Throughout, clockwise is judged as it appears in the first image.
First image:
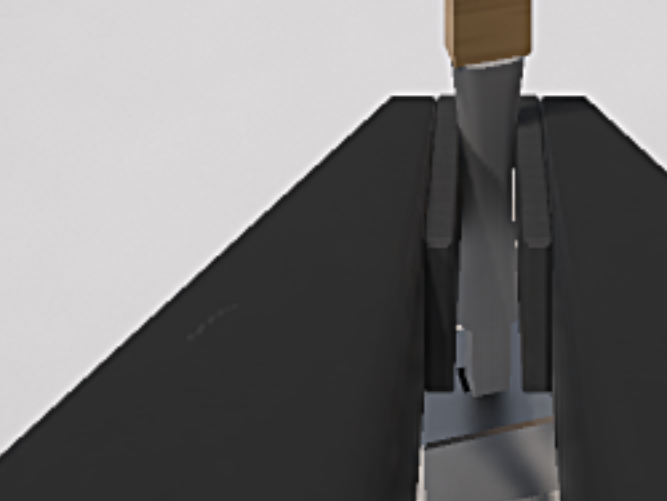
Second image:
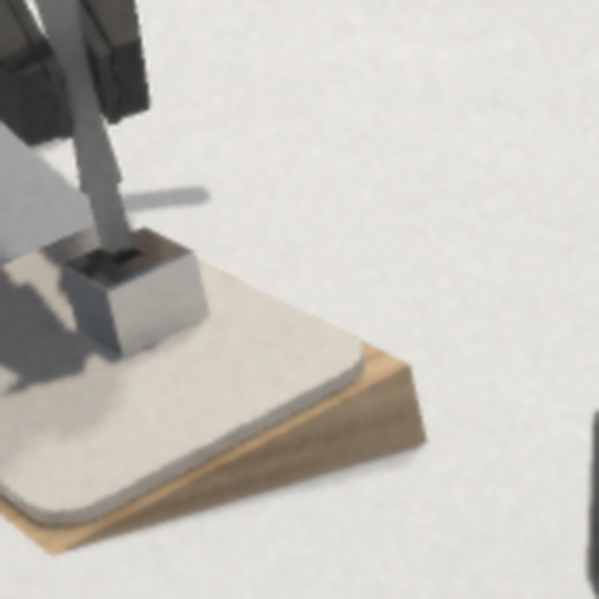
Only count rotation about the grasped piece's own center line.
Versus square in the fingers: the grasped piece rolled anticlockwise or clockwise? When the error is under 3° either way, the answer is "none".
anticlockwise
